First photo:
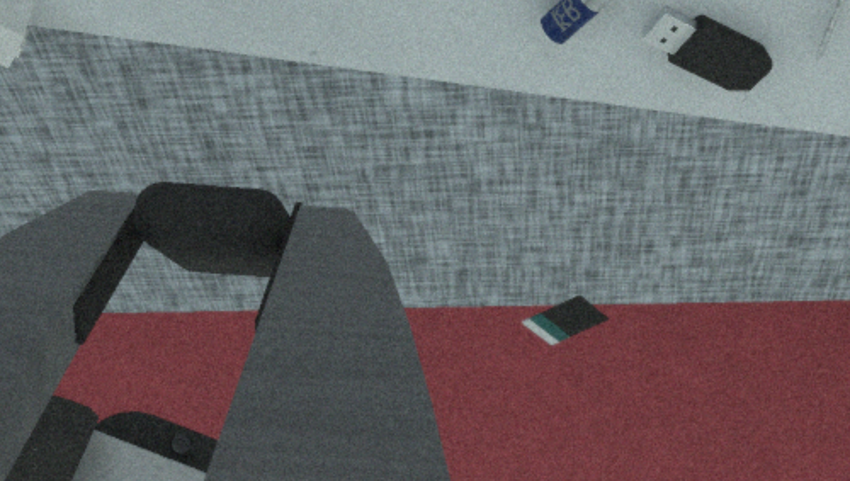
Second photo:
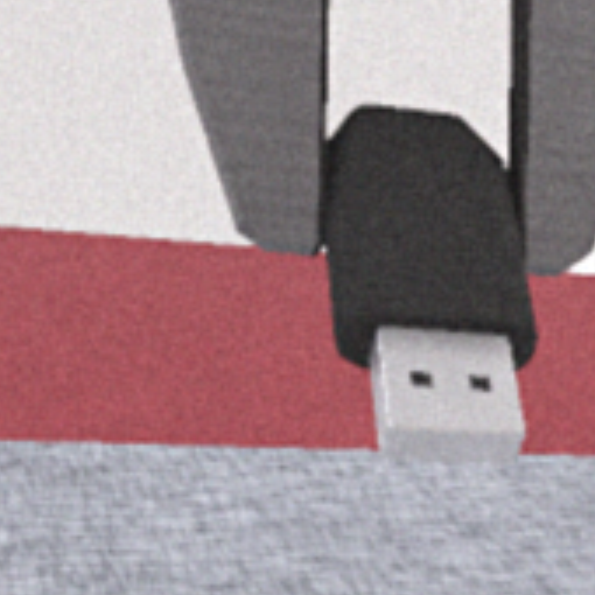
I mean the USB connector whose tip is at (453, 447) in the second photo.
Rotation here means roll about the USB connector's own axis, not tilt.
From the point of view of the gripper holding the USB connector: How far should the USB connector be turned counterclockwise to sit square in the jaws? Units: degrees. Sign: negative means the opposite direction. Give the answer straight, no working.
0
